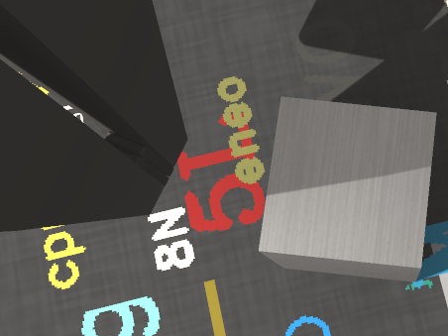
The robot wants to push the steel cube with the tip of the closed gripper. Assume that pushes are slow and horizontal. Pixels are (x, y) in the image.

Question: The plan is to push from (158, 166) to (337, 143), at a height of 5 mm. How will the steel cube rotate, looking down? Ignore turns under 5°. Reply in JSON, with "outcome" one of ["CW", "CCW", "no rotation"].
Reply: {"outcome": "CW"}

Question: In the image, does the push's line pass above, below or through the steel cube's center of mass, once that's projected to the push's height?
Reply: Above it

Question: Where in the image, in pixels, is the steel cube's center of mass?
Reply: (353, 197)

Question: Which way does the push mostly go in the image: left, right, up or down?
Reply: right
